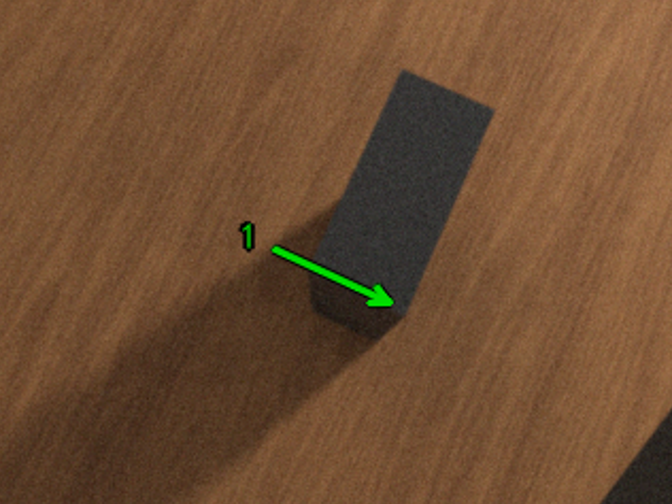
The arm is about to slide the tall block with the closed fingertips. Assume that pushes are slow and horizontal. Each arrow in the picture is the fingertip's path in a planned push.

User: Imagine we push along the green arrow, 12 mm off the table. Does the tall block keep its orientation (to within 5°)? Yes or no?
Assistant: No
